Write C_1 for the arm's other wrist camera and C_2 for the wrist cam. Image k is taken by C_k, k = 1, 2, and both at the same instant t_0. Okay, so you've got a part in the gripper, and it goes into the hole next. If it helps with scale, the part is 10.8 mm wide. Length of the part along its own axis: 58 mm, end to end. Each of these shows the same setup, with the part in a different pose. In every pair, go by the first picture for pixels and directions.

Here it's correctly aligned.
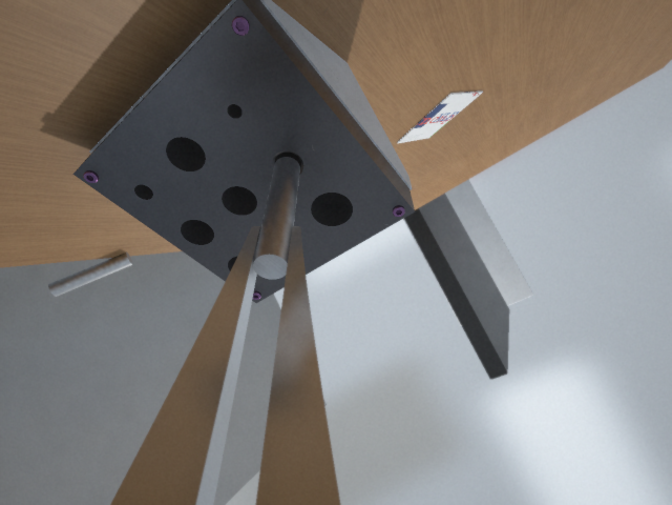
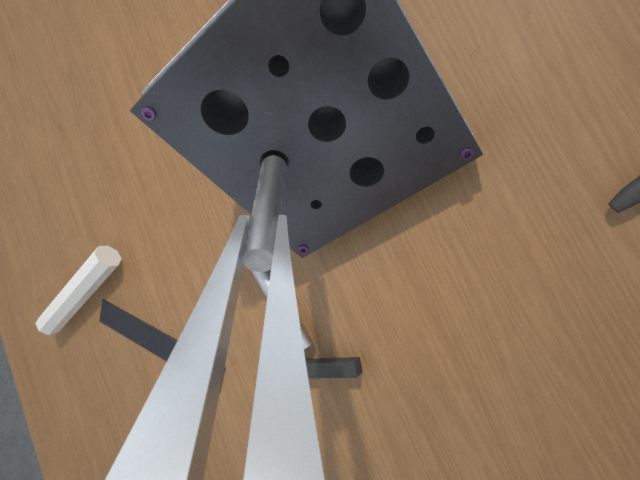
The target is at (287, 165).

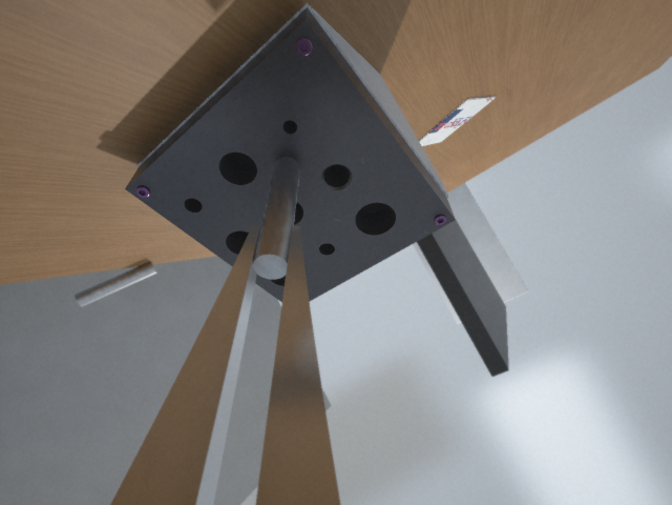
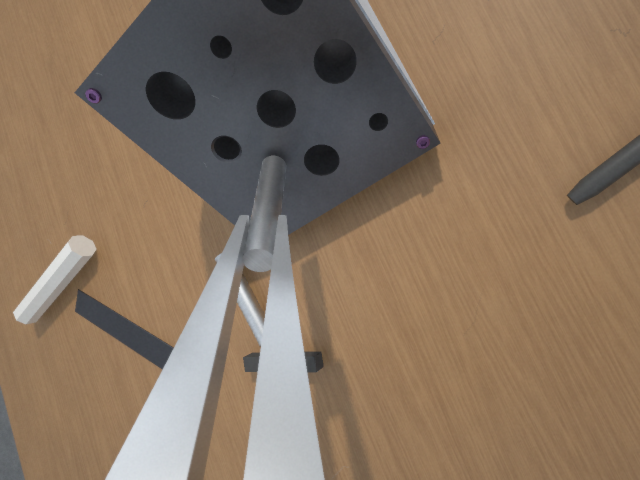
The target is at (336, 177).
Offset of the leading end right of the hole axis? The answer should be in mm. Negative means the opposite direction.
-21
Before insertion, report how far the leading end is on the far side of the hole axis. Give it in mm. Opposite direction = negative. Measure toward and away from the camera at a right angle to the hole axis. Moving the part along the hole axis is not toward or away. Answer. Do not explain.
-5
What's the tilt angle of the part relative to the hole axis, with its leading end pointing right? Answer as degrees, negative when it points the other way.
+2
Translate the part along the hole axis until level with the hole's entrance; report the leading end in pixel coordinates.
(287, 165)
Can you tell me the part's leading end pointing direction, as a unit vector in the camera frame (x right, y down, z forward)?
[0.00, -0.68, 0.74]

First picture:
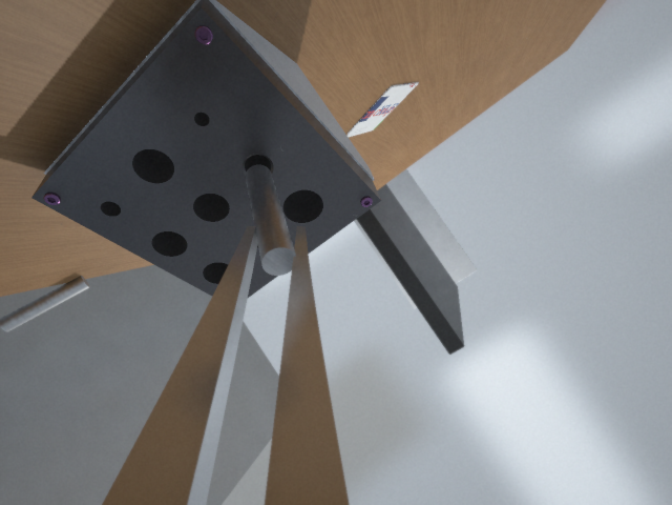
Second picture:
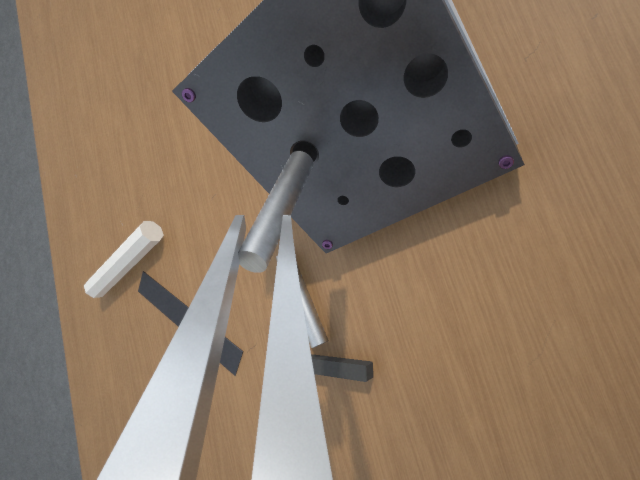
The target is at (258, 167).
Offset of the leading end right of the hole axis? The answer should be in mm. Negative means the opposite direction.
0
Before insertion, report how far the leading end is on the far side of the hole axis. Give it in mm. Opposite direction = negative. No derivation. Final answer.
0
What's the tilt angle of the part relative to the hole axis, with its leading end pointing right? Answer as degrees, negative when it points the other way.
-4
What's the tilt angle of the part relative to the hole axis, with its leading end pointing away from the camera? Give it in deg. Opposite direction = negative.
+5
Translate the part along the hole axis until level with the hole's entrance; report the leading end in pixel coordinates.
(258, 168)
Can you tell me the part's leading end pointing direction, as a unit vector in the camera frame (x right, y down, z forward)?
[-0.26, -0.59, 0.76]
